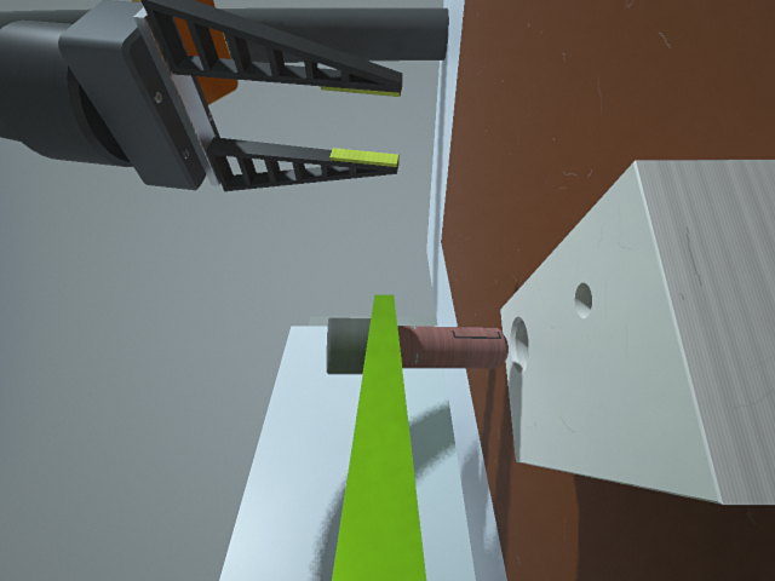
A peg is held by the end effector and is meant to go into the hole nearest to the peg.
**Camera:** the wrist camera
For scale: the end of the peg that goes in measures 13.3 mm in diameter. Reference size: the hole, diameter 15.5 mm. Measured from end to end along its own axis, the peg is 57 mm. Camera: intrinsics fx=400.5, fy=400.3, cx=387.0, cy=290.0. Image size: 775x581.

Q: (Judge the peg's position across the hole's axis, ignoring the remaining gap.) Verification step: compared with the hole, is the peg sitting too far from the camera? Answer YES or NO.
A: YES
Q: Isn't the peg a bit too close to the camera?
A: No
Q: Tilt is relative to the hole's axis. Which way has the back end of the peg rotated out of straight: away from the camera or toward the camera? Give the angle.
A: Toward the camera, 10.5°
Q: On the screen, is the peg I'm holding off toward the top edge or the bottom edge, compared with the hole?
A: bottom
